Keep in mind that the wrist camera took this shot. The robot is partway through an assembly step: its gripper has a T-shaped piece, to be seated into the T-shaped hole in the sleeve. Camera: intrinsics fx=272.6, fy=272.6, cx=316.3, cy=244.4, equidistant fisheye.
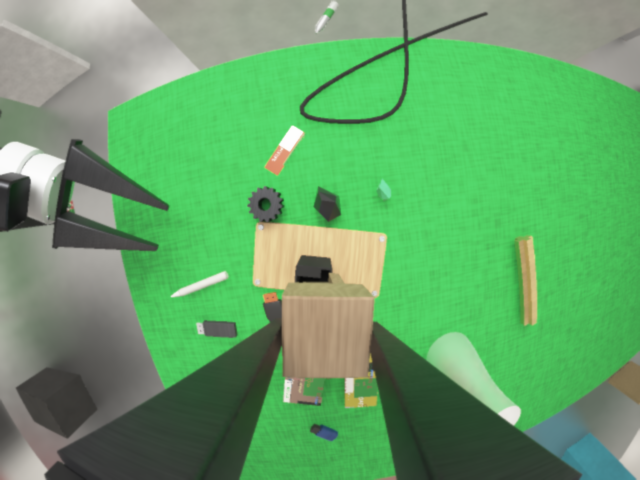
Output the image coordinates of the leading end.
(320, 290)

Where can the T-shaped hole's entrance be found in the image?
(312, 284)

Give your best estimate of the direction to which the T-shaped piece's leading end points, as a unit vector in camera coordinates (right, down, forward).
[-0.01, -0.05, 1.00]

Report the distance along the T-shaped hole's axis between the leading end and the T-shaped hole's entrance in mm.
Unclear from this far: probably 0 to 22 mm. A closer look would help.

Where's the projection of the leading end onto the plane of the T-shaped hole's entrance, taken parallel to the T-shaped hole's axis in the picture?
(320, 283)

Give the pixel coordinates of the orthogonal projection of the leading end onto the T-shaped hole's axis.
(311, 290)

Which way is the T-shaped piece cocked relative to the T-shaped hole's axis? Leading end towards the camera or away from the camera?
Away

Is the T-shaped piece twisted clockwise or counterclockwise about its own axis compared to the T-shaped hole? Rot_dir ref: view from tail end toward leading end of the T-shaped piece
Counterclockwise

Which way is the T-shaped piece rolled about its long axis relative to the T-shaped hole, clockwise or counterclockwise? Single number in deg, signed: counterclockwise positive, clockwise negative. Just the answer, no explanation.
4

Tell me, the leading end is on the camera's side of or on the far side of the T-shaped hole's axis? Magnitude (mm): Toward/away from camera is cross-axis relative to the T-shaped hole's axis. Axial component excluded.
Camera's side, 1.2 mm
